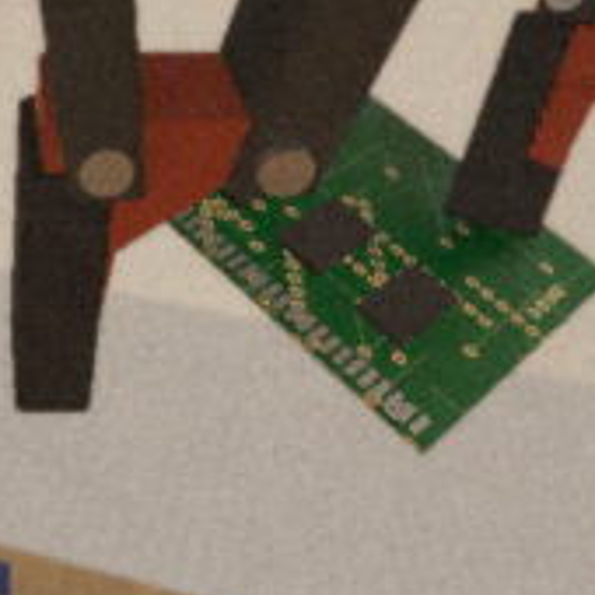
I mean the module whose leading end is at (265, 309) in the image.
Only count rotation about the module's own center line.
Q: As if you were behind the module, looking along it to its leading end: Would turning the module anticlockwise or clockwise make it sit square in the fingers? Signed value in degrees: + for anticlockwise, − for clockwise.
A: -28

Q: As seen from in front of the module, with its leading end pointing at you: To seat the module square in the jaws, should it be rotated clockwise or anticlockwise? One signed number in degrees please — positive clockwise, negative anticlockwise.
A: -28
